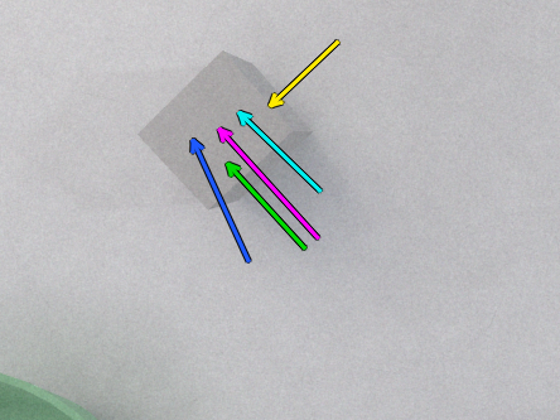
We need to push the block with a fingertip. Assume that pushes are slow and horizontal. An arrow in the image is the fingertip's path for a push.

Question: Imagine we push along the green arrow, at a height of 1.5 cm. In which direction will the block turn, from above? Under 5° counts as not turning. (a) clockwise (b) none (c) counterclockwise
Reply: a
